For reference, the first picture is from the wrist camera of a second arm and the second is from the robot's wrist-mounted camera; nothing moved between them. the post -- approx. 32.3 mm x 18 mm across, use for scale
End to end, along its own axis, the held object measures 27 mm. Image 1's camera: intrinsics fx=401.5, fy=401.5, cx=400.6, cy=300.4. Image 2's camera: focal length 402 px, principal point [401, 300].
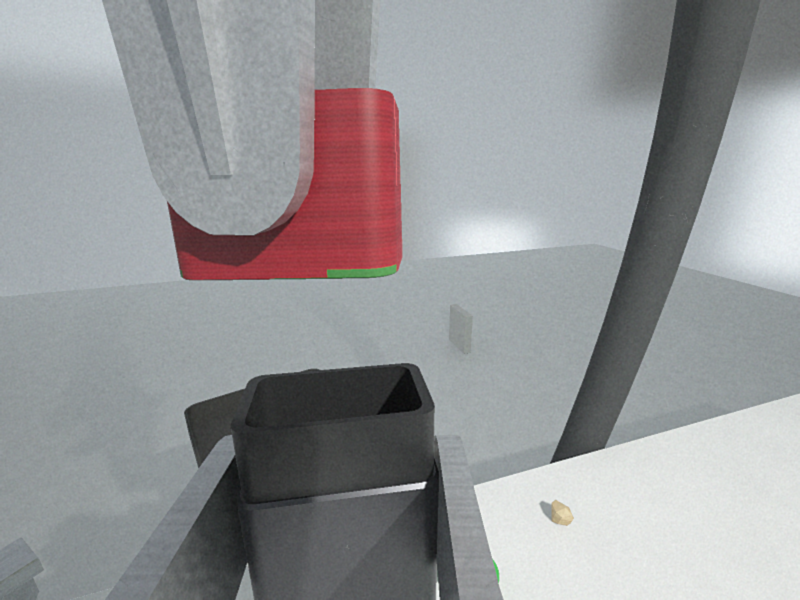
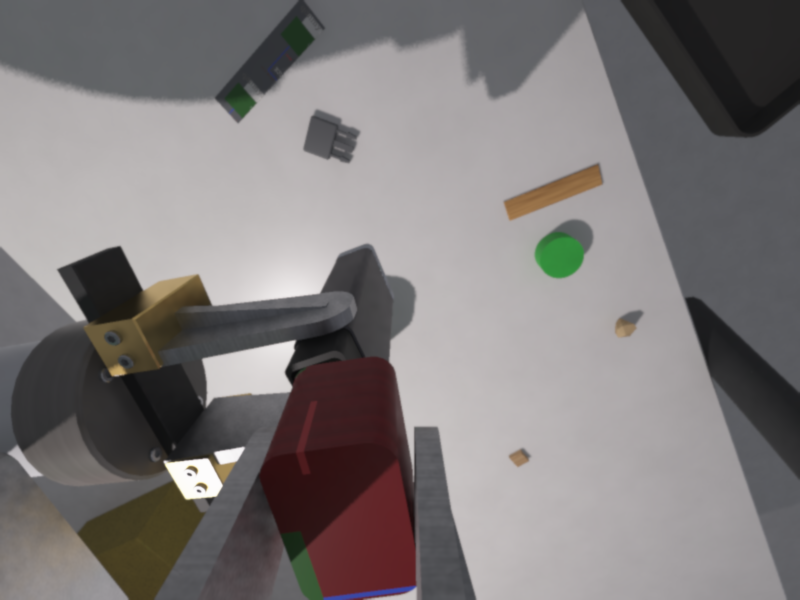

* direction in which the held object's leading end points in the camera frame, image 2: [-0.03, -0.38, 0.93]

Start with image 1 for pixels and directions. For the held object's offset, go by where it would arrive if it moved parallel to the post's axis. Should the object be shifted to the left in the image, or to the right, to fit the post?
It should be shifted to the right.
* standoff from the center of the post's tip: 20.3 mm
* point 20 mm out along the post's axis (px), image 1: [328, 282]
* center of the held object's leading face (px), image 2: [357, 427]

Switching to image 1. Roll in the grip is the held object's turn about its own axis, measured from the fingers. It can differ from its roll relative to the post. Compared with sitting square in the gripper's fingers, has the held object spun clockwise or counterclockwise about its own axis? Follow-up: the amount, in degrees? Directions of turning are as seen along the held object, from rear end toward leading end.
8 deg counterclockwise
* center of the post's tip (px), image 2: [335, 403]
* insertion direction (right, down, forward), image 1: [0.01, 0.95, 0.32]

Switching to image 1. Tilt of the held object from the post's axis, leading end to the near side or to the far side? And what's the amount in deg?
2 deg to the near side

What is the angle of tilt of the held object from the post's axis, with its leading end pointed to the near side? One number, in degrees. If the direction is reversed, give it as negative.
2
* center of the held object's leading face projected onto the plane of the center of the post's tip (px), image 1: [310, 364]
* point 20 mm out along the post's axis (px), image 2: [322, 455]
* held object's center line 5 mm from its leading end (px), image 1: [298, 238]
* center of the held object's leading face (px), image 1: [301, 266]
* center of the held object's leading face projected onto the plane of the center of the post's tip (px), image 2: [364, 377]

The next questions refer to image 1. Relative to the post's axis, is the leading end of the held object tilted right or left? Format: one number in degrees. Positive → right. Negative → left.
0

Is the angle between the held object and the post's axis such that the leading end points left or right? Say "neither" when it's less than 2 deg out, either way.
neither
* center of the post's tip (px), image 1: [336, 392]
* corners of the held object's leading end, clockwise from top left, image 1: [168, 281], [232, 257], [404, 254], [396, 278]
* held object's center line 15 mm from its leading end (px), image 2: [351, 477]

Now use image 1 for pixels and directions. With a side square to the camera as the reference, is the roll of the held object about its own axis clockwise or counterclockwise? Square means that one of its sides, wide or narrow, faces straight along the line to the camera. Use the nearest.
clockwise

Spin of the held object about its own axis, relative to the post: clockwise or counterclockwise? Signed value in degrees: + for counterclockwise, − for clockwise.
-13

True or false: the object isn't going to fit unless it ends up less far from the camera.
True

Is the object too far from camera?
Yes

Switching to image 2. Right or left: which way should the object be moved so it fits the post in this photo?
left
